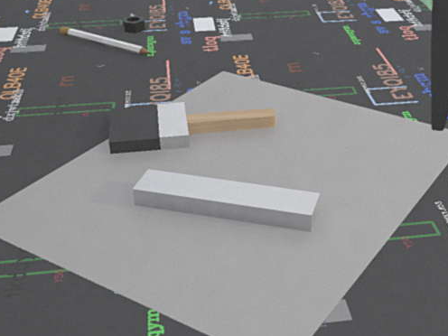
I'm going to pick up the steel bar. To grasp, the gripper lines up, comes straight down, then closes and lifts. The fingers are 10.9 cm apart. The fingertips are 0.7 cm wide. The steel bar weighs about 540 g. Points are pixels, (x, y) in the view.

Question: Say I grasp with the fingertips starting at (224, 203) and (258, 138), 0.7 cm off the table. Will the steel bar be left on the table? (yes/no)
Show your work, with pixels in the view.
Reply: Way in: a finger hits the steel bar at (227, 195).
Answer: yes
